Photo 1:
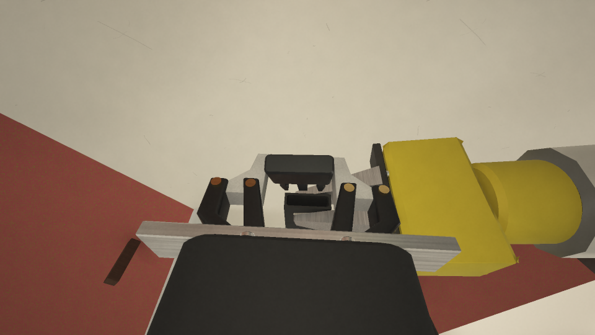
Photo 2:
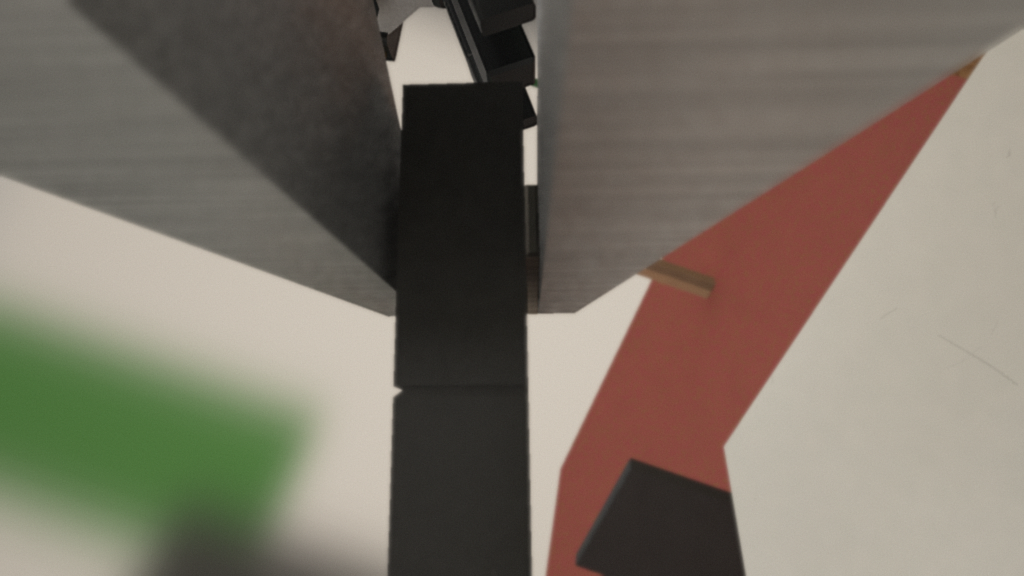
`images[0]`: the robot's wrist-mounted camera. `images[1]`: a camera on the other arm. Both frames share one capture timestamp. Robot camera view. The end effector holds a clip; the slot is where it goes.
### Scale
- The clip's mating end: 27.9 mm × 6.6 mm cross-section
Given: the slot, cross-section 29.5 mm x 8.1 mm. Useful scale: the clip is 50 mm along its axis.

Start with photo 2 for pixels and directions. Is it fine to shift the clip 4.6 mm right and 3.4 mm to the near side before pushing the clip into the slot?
No. That move goes the wrong way. Tilt the clip's rear end 18 degrees right and 5 degrees to the near side, pivoting on its tip. Shift the clip 4.6 mm left and 3.4 mm to the near side. Then guide it straight in.
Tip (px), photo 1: [303, 185]
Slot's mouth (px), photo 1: [307, 200]
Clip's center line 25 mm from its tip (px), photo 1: [301, 177]
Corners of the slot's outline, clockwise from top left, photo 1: [287, 194], [328, 196], [329, 206], [286, 205]
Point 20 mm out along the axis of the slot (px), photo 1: [309, 186]
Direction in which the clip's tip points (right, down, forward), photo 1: [0.07, 0.27, 0.96]
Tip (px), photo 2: [513, 80]
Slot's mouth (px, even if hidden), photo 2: [476, 158]
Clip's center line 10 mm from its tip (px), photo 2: [488, 21]
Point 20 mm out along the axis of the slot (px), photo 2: [476, 13]
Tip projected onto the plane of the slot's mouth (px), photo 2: [514, 170]
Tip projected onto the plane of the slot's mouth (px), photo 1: [302, 194]

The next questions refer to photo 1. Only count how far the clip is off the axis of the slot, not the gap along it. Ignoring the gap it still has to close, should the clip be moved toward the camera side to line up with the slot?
Yes

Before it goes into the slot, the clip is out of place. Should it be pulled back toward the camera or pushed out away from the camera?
Pulled back

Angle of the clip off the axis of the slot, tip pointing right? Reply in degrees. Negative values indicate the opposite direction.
3

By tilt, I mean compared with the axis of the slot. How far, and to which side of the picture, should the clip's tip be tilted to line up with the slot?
3° to the left

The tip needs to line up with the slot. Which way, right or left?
Right

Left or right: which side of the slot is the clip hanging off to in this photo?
left
